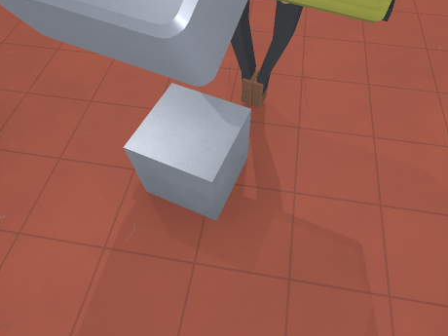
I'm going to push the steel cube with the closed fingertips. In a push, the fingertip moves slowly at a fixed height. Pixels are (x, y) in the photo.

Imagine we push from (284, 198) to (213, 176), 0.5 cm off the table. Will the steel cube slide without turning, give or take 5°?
Yes.
